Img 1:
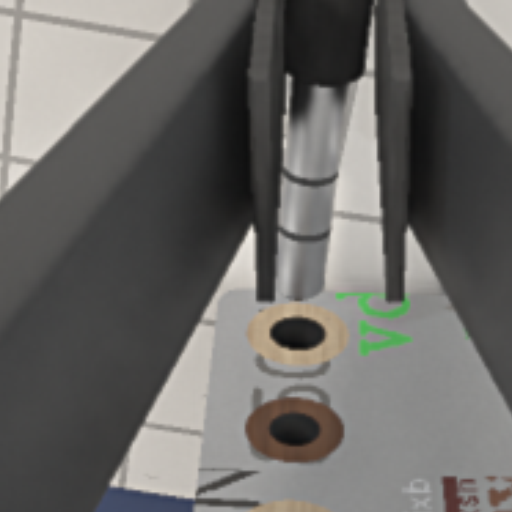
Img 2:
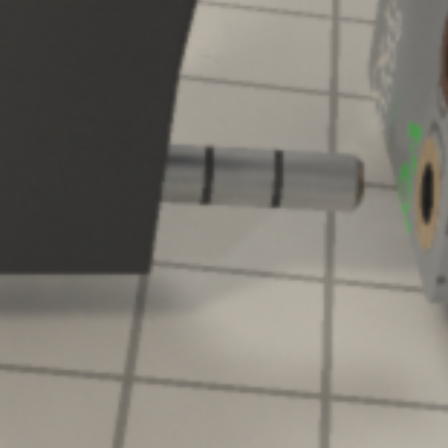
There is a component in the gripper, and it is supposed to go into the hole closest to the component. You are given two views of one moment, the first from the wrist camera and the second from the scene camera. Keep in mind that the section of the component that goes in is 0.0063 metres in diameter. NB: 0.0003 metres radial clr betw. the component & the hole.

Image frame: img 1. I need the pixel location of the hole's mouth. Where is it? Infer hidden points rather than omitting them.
[297, 333]
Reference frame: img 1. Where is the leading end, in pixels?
[296, 289]
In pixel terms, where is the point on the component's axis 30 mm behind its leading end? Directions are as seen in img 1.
[322, 66]
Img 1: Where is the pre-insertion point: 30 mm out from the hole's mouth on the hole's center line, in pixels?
[307, 122]
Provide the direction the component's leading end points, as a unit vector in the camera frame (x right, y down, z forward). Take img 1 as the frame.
[-0.10, 0.92, 0.38]
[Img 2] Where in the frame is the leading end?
[361, 183]
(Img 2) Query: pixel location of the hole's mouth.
[427, 193]
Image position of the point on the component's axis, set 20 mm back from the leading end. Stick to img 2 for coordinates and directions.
[178, 173]
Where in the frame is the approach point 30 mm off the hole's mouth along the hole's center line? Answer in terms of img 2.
[156, 185]
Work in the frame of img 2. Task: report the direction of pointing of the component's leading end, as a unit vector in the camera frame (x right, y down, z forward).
[0.97, 0.08, 0.21]
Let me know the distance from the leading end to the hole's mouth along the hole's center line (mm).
8 mm
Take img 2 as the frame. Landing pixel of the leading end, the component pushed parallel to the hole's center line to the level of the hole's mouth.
[430, 185]
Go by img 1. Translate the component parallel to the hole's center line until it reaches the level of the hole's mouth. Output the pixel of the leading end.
[294, 339]
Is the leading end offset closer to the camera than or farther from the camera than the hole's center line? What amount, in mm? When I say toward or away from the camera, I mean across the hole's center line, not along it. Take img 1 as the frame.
closer, 1 mm
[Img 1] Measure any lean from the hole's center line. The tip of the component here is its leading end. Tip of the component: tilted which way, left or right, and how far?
3° to the left
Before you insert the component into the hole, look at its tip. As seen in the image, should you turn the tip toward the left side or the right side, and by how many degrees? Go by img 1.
The right side, 3 degrees
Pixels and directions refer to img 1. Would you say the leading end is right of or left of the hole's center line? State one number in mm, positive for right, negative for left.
0
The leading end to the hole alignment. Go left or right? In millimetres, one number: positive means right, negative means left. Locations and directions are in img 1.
0
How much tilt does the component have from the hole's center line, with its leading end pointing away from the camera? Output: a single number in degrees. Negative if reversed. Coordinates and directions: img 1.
-1
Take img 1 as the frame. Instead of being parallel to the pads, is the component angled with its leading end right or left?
left
